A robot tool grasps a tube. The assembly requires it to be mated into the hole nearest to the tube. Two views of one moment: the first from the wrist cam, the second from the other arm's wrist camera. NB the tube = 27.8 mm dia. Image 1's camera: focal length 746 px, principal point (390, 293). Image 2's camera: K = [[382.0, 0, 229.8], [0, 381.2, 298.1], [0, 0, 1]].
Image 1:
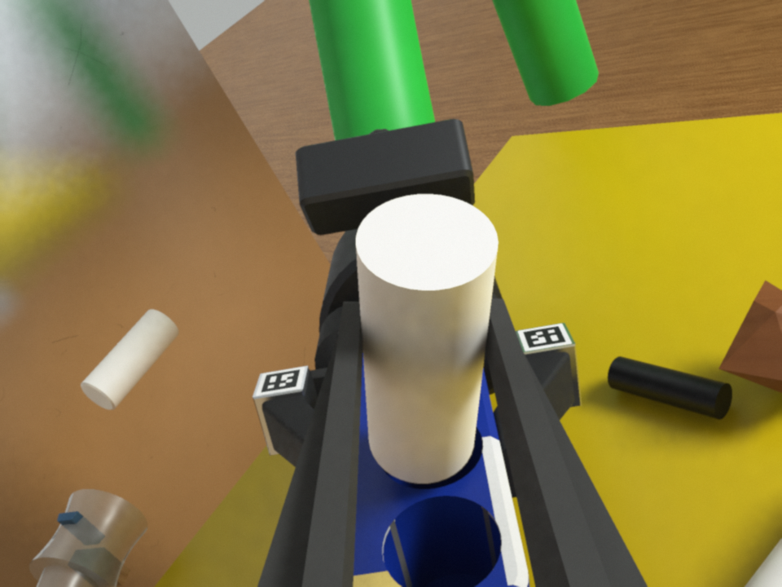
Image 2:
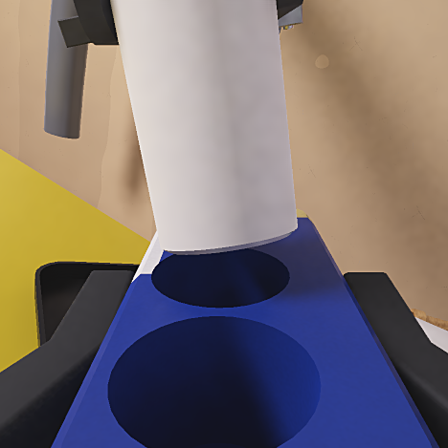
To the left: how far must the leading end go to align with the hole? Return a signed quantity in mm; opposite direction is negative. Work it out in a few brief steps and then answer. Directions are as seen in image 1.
Leading end at (421, 438), hole at (430, 448)
Gap along the axis ≈ 6.2 mm
Pushed straight in, it lands at (425, 454)
Its miss has a component of 7.0 px to the left
Scale that way ≈ 3.7 px/mm
Offset = 7.0 / 3.7 = 1.9 mm
Final answer: -1.9
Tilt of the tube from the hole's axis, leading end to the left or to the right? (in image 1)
left
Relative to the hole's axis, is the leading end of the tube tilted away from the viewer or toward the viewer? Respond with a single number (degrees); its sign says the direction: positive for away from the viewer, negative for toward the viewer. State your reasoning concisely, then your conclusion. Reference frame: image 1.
If it were straight, the tube would be seen about 46° from end-on
It's seen about 33° from end-on
Its tail end leans 46 - 33 = 13° toward the viewer, so its leading end points away from the viewer
Final answer: +13
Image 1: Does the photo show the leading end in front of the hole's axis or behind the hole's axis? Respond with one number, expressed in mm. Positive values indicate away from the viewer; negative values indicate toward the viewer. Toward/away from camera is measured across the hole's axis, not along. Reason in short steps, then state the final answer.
Image 1: leading end at (421, 438), hole at (430, 448)
Image 2: leading end at (229, 240), hole at (220, 272)
Let g be the gap along the axis, d the offset away from image 1's camera, and s the offset to the right in image 1
s ≈ -1.9 mm
In image 1 it looks 3.0 mm out along the axis: 0.7 g + 0.71 d = 3.0
In image 2 it looks 6.4 mm out along the axis: 0.9 g - 0.44 d - 0.02 s = 6.4
Solving: g = 6.2 mm, d = -1.9 mm
Final answer: -1.9
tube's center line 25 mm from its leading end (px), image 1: (422, 381)
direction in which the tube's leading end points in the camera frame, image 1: [0.01, 0.69, 0.72]
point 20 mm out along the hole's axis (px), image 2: (220, 173)
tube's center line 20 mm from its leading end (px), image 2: (213, 135)
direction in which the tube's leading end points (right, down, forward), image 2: [0.15, 0.95, 0.29]
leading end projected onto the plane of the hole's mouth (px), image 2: (229, 267)
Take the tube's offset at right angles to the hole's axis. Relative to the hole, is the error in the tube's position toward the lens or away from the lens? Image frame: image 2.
Away from the lens
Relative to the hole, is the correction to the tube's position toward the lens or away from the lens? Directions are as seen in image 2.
Toward the lens
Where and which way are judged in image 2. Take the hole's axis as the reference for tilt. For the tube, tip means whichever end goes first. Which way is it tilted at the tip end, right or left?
right
